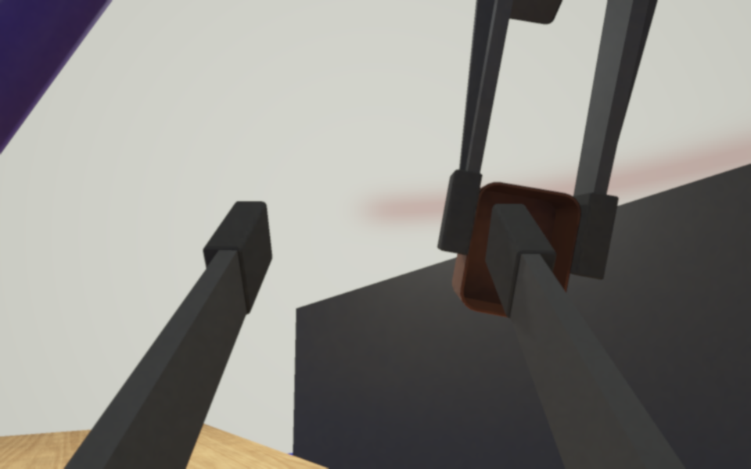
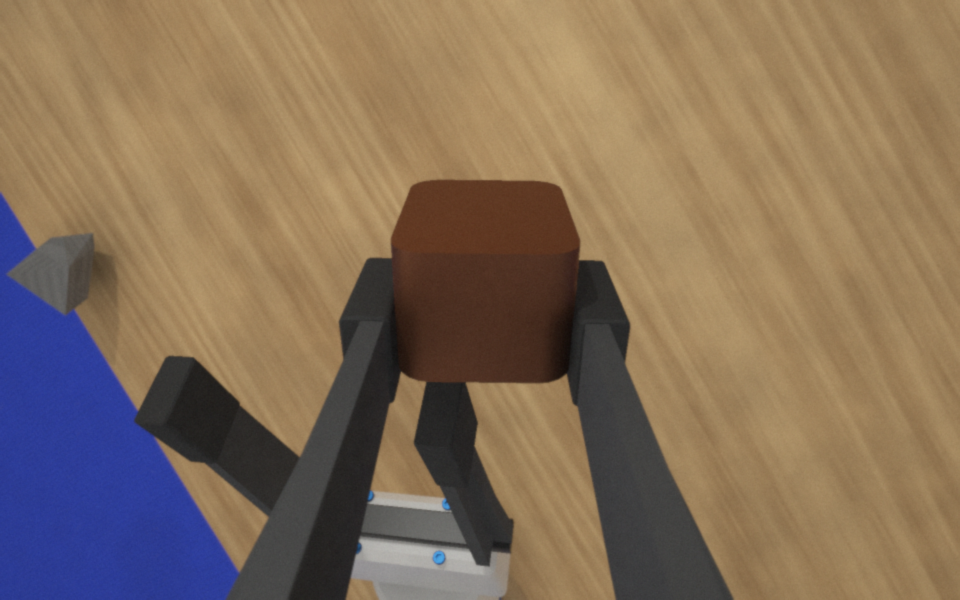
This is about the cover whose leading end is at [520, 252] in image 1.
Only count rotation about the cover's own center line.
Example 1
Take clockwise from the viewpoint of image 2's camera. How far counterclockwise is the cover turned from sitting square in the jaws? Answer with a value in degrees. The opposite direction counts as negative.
0
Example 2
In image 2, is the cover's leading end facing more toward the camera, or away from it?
away
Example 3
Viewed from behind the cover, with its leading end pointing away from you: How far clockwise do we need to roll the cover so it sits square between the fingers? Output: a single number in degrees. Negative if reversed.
0
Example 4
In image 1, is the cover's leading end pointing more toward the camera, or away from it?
toward
